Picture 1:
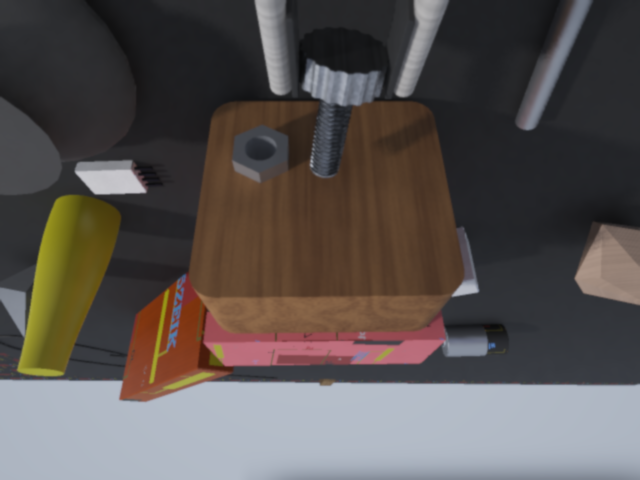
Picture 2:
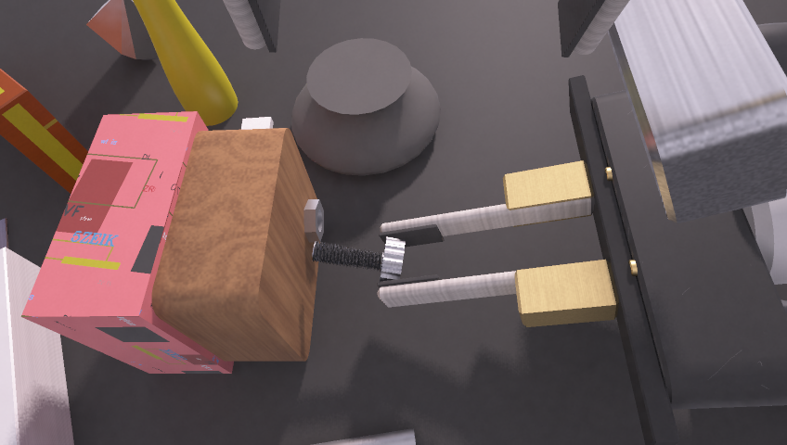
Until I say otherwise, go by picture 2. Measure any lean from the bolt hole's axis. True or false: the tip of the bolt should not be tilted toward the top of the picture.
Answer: True
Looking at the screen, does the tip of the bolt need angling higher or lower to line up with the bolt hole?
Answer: Lower
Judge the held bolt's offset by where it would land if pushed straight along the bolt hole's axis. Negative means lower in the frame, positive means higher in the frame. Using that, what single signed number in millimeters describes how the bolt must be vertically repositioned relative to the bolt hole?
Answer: +12 mm
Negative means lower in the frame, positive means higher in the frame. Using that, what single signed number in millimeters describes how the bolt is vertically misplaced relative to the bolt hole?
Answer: -12 mm
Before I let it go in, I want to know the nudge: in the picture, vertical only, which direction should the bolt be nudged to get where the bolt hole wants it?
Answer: Up
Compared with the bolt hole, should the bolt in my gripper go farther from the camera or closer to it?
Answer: It should go farther from the camera.
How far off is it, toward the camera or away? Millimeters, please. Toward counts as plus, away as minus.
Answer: +15 mm
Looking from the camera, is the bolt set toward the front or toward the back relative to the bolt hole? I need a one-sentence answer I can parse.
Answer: It is set toward the front.
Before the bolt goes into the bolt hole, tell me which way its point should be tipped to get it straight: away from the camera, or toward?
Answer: Away
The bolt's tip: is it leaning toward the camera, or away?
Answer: toward
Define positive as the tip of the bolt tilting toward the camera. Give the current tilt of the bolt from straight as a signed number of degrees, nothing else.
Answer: 5
